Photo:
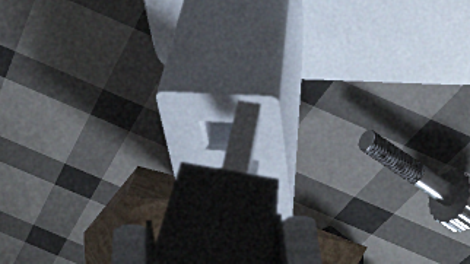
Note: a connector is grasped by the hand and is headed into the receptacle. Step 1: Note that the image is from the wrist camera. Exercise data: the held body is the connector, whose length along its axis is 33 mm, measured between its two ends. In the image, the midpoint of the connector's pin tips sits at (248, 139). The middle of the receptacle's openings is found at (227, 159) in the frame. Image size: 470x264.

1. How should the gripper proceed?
Swing the connector's tail end 3.2° right and 6.2° farther from the camera, pivoting on its tip. Turn it 6.2° counterclockwise, as seen from its tail end. Shift the connector 3.0 mm left and 11.8 mm farther from the camera. Then push it straight in.
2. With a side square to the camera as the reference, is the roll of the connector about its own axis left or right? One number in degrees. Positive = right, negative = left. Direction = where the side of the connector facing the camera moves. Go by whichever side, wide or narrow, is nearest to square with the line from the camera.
-7.5
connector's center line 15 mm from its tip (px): (232, 218)
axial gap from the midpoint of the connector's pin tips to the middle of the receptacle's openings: 4.2 mm
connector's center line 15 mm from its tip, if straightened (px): (236, 226)
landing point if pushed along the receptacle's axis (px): (251, 118)
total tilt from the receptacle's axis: 6.9°
